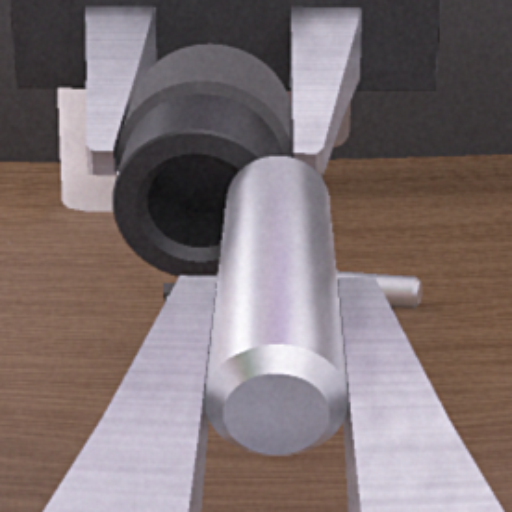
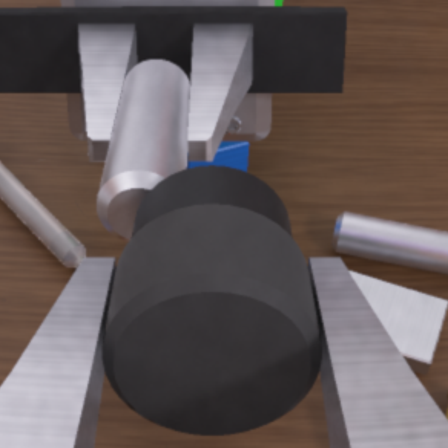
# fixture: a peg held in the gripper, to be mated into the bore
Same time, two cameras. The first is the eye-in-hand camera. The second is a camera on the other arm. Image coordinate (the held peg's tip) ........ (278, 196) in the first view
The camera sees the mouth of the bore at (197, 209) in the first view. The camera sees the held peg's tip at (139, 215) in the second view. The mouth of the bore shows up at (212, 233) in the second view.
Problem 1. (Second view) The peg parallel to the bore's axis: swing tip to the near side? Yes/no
yes

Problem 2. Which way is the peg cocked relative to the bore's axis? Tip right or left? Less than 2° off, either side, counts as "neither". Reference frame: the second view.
neither

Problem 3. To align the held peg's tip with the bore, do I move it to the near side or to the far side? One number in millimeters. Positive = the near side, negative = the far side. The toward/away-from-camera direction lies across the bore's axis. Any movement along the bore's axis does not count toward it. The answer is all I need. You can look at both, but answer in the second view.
-1.8
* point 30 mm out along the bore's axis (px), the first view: (178, 331)
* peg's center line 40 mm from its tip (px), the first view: (276, 359)
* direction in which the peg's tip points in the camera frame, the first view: [0.02, -0.28, 0.96]
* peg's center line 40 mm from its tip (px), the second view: (154, 106)
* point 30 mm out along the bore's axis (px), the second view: (212, 150)
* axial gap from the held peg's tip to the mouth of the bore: 1.0 mm
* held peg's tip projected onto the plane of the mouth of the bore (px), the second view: (138, 218)
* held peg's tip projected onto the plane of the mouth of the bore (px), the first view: (278, 193)

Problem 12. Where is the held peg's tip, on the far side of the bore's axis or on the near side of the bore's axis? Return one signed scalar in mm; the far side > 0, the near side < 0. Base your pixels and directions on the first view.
-3.7

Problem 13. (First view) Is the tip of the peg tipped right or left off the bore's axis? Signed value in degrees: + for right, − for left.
0
